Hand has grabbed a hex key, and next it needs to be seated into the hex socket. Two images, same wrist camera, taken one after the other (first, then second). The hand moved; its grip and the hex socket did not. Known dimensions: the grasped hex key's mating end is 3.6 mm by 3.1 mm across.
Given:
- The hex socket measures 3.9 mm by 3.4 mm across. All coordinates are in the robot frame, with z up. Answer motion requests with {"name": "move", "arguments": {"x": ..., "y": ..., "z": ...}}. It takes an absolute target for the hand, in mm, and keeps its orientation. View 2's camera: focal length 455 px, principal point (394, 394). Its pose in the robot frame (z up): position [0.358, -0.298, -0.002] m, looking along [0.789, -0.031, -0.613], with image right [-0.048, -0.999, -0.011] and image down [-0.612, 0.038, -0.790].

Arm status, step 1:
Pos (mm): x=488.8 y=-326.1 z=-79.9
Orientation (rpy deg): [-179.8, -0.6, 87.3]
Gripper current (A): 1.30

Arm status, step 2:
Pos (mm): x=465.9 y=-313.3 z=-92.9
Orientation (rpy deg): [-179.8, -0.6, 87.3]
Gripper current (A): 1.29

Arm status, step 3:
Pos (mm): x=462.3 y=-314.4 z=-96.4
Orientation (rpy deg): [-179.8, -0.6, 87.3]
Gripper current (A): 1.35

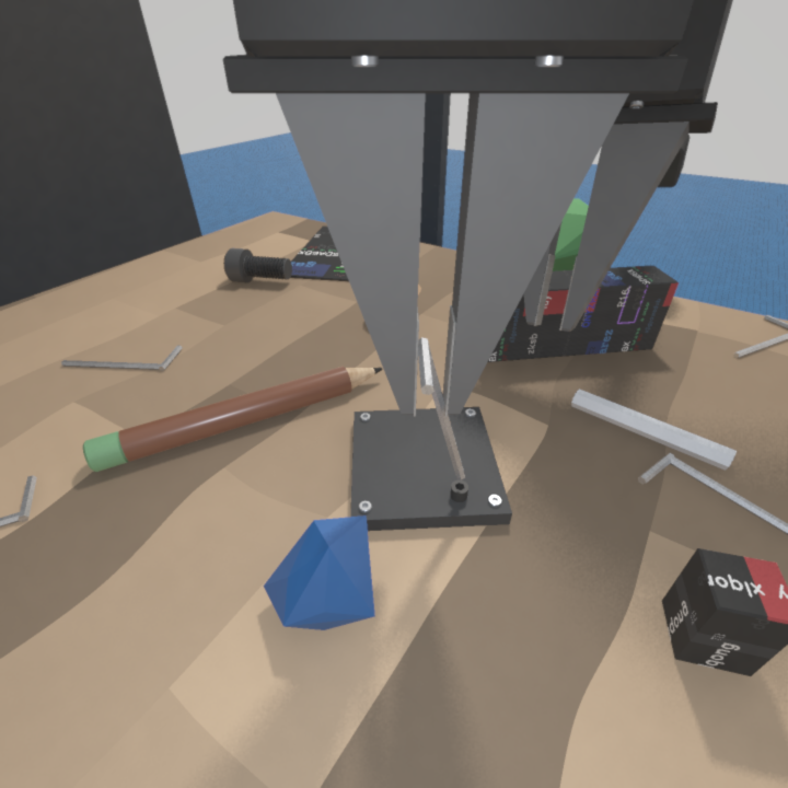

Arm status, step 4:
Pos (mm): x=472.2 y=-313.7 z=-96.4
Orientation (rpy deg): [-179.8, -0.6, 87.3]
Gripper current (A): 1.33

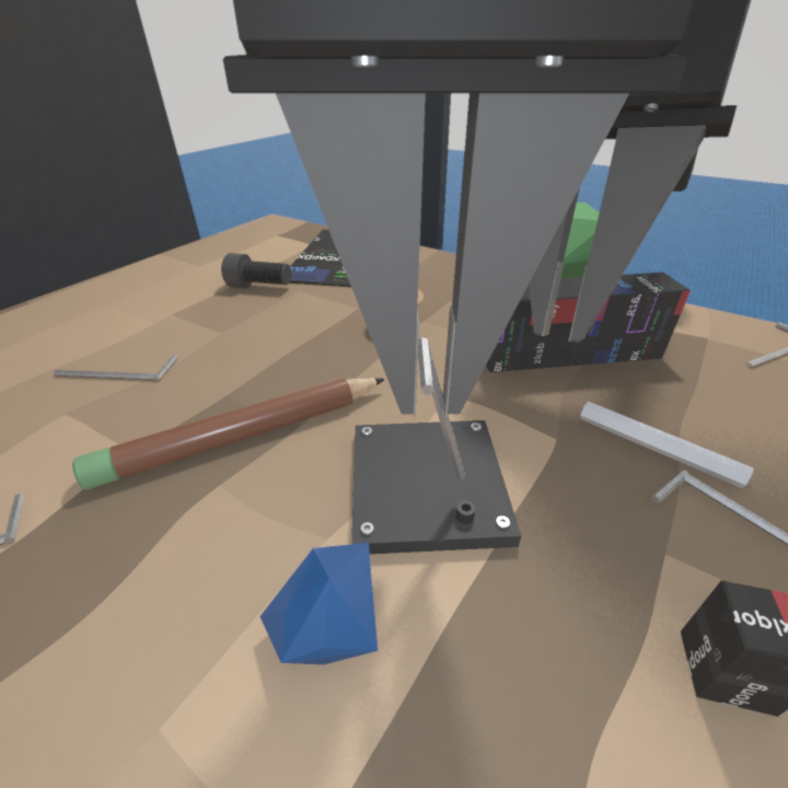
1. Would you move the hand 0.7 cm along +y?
{"name": "move", "arguments": {"x": 472.2, "y": -306.7, "z": -96.4}}

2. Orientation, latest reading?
[-179.8, -0.6, 87.3]

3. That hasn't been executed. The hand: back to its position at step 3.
{"name": "move", "arguments": {"x": 462.3, "y": -314.4, "z": -96.4}}
